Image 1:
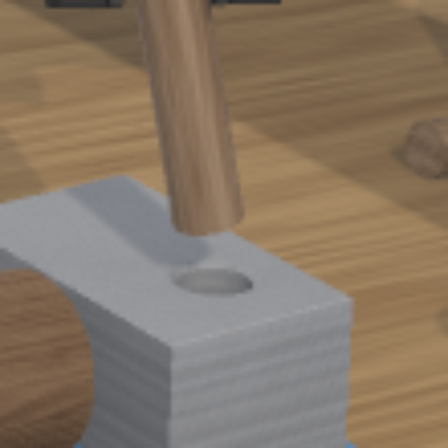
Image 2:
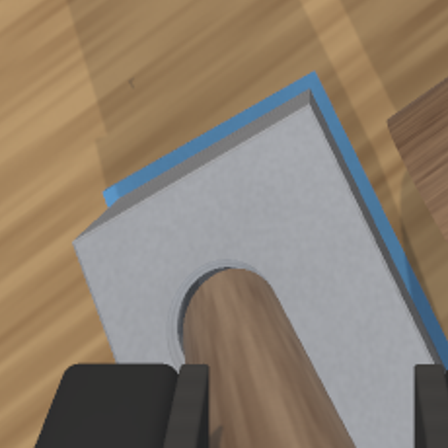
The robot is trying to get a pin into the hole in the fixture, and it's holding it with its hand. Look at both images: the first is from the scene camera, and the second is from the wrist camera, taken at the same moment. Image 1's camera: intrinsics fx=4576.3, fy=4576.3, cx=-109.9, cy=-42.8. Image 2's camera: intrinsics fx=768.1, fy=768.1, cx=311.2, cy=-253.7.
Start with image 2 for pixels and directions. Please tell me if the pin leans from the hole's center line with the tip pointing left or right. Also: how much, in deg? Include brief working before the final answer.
Tip at (233, 327)
20 mm back along its center line: (256, 406)
If it were straight, that would be at (208, 423)
The difference has a component of 42.4 px right
At about 12.78 px/mm, that's 42.4 / 12.78 = 3.3 mm
Its back end leans asin(3.3 / 20) = 9° that way, so its tip points left
Final answer: Left, 9°
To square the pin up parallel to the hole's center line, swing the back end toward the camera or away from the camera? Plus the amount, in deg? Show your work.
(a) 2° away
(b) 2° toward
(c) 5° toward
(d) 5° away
Tip at (233, 327)
20 mm back along its center line: (256, 406)
If it were straight, that would be at (208, 423)
The difference has a component of 30.1 px toward the camera
At about 15.49 px/mm, that's 30.1 / 15.49 = 1.9 mm
Its back end leans asin(1.9 / 20) = 5° that way, so its tip points away from the camera
Final answer: d
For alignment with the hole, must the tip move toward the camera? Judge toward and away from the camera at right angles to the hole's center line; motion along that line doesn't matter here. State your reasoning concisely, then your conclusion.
Image 2: tip at (233, 327), hole at (224, 326)
Image 1: tip at (208, 218), hole at (215, 277)
Let g be the gap along the axis, d the offset away from image 2's camera, and s the offset to the right in image 2
s ≈ 0.9 mm
In image 2 it looks -0.2 mm out along the axis: 0.31 g + 0.95 d - 0.01 s = -0.2
In image 1 it looks 8.2 mm out along the axis: 0.92 g + 0.39 d + 0.04 s = 8.2
Solving: g = 10.4 mm, d = -3.6 mm
Final answer: No
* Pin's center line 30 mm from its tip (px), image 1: (177, 28)
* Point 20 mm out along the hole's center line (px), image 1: (220, 147)
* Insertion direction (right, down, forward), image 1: [-0.01, 0.94, 0.33]
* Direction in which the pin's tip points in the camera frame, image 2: [-0.19, 0.37, 0.91]
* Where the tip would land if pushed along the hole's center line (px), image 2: (241, 293)
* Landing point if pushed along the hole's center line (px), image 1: (205, 286)
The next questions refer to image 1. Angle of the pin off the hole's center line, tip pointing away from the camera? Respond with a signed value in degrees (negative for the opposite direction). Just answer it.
5
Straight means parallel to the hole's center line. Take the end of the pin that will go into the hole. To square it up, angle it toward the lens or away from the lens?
Toward the lens
